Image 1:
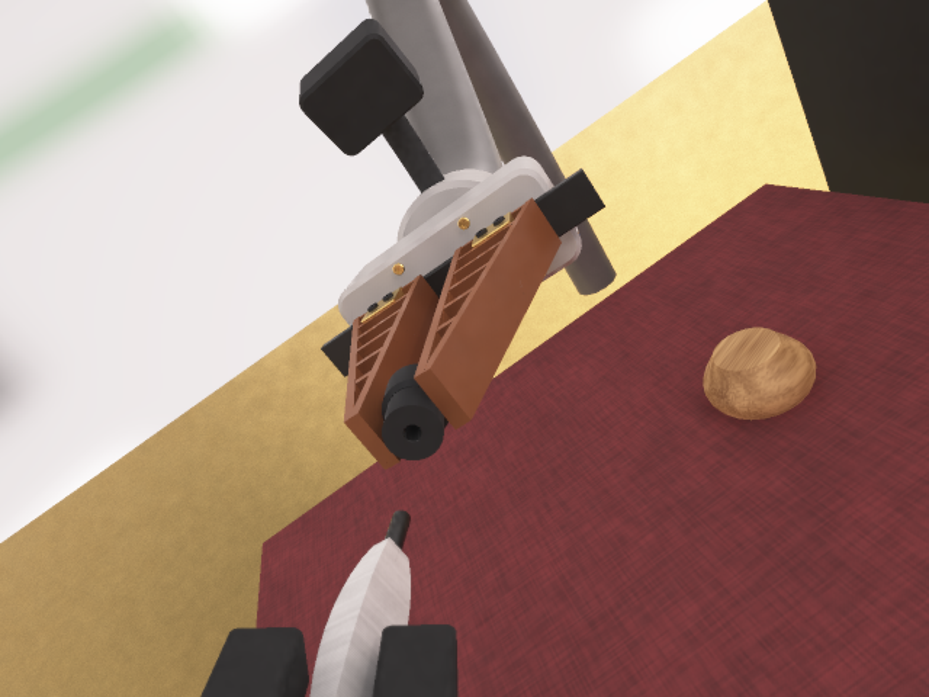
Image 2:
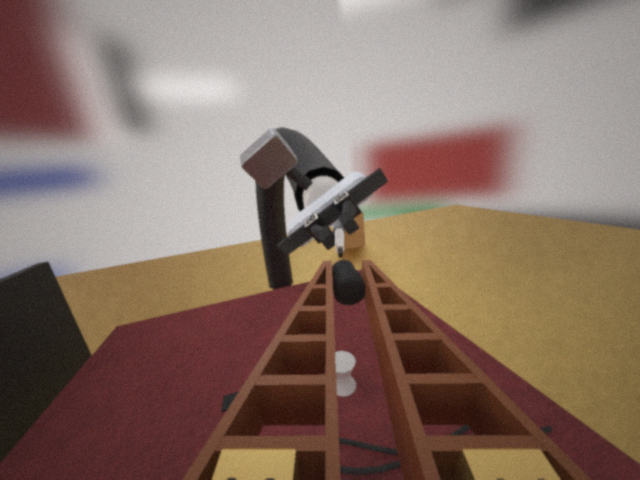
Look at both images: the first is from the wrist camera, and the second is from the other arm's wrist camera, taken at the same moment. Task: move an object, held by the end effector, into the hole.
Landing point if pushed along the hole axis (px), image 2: (347, 275)
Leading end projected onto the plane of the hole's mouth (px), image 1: (411, 451)
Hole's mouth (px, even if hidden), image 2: (342, 270)
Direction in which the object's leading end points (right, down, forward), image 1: [0.11, -0.40, 0.91]
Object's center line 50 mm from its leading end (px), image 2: (338, 229)
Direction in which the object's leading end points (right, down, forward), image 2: [-0.04, 0.42, -0.91]
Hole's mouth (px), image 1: (412, 433)
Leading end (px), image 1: (401, 517)
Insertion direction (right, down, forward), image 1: [-0.01, -0.34, 0.94]
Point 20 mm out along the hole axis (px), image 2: (337, 255)
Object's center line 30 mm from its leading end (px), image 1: (362, 642)
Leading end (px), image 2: (340, 255)
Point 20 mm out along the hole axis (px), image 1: (406, 478)

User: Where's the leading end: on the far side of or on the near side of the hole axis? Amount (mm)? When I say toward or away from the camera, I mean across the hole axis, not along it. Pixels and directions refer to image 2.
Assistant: Far side, 4 mm
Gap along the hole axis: 27 mm

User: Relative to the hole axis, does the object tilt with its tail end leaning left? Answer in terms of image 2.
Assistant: No

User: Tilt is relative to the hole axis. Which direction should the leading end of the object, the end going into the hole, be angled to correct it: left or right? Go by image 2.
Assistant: right

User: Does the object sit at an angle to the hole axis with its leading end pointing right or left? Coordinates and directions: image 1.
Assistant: Right

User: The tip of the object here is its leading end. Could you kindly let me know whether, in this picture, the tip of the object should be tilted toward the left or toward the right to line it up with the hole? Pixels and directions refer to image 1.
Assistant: The tip should be tilted toward the left.
